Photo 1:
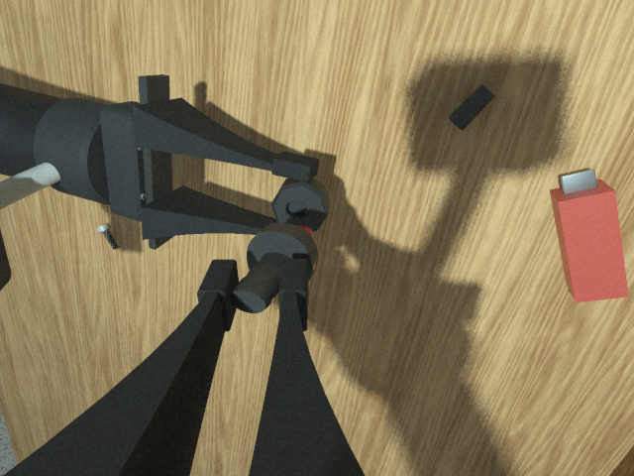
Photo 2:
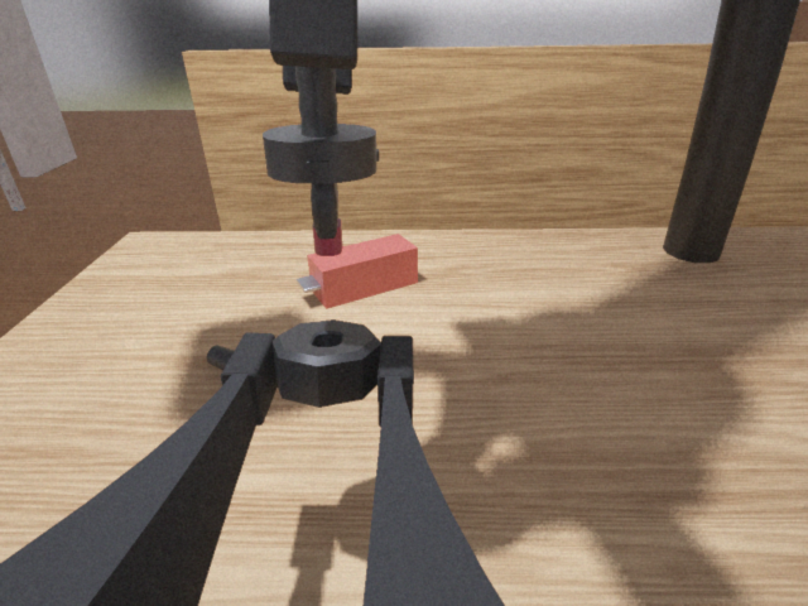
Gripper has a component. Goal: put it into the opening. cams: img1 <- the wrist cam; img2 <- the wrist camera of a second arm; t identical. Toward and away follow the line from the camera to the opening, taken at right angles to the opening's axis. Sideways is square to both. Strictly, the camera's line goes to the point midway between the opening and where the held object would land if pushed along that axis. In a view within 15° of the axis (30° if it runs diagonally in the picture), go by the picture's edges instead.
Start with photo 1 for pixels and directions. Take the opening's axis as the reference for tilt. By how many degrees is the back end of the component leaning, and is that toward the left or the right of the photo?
10°, toward the left.
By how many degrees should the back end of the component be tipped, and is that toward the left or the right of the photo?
10°, toward the right.
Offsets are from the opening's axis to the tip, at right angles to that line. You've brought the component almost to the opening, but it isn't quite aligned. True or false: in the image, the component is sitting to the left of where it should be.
False
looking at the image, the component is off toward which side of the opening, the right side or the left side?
the right side
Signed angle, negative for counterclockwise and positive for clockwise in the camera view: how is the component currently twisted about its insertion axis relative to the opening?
-6°
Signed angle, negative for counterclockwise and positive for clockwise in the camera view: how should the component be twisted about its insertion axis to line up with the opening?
6°
